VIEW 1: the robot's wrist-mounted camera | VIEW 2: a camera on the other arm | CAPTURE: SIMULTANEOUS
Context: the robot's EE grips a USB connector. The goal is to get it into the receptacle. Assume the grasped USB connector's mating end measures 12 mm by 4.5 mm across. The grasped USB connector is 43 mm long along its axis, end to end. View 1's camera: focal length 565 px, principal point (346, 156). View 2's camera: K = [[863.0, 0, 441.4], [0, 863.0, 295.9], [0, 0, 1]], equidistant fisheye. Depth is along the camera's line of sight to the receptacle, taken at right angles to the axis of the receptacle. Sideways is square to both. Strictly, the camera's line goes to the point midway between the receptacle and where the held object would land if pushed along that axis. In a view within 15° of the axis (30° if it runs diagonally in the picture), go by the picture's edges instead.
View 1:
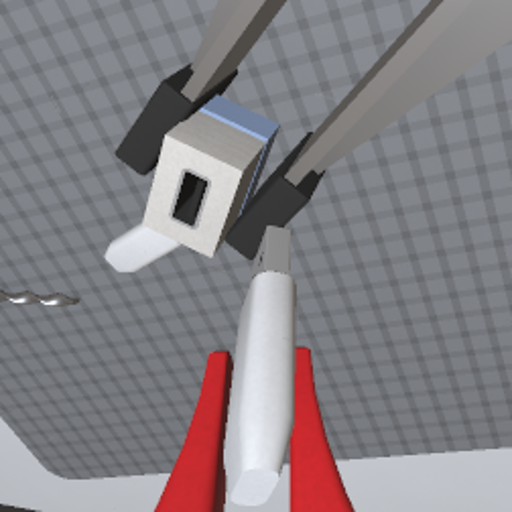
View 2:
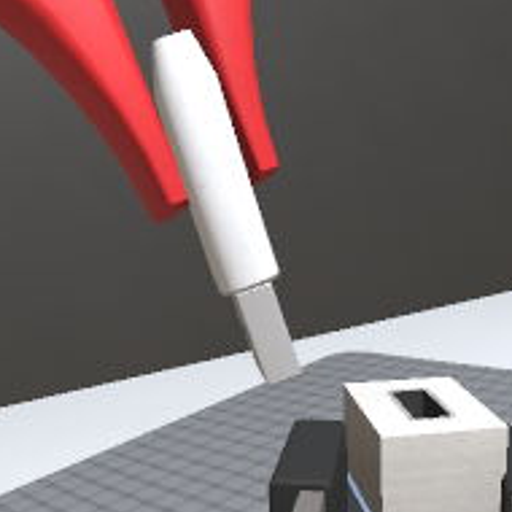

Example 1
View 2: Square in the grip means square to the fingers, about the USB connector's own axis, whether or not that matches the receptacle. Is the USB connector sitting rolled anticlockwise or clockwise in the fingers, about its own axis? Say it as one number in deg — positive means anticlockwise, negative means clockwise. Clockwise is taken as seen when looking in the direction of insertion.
-20
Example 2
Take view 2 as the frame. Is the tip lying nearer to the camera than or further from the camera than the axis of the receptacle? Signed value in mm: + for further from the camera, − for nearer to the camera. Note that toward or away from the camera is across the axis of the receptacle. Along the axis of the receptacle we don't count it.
-7
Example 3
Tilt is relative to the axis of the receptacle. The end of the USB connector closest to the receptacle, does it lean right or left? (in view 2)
It leans right.
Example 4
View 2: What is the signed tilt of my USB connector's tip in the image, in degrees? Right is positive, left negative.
17°
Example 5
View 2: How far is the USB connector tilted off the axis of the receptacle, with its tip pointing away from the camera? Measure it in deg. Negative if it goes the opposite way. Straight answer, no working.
3
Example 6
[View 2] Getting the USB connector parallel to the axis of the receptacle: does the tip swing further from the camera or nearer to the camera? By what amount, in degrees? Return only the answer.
3° nearer
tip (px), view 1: (271, 249)
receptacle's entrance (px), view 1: (189, 199)
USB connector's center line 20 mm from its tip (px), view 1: (264, 337)
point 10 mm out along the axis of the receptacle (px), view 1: (165, 227)
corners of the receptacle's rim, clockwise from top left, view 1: (185, 170), (208, 181), (193, 227), (172, 216)
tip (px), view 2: (278, 369)
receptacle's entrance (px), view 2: (419, 403)
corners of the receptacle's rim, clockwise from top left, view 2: (390, 392), (424, 389), (451, 416), (414, 419)
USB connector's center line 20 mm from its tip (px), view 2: (226, 218)
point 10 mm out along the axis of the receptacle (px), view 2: (420, 332)
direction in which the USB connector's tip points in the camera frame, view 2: [0.27, 0.93, 0.25]
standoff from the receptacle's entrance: 7 mm
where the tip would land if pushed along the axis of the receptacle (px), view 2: (280, 422)
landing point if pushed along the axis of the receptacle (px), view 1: (282, 228)
